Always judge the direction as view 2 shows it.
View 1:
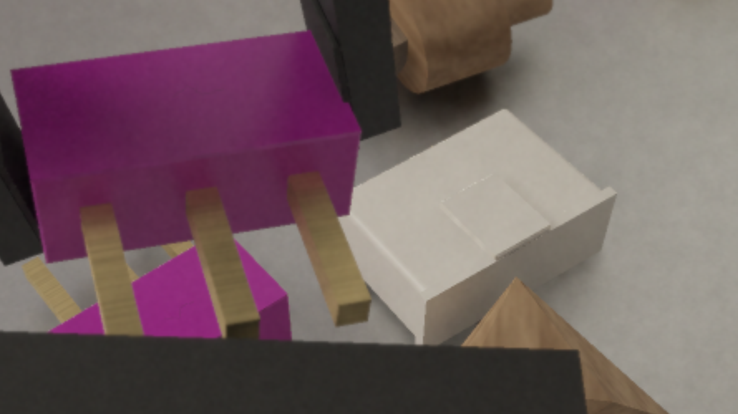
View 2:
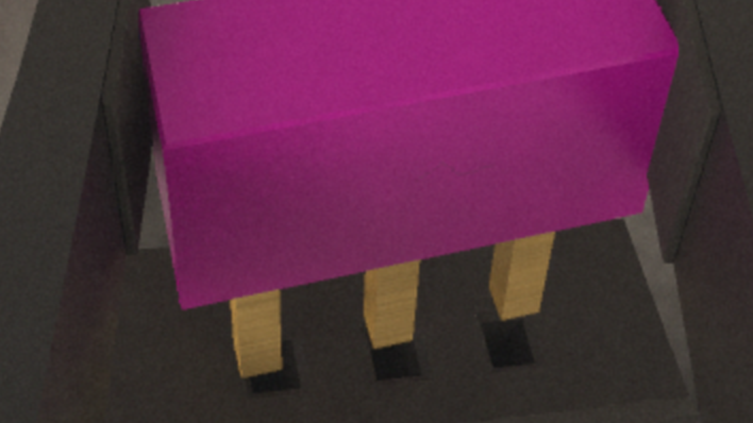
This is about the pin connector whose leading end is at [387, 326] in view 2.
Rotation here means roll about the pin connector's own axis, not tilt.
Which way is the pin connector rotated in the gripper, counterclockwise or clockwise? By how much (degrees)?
14.6 degrees counterclockwise
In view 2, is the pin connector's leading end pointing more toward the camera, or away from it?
away
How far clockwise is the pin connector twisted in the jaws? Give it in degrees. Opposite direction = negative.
-14.6
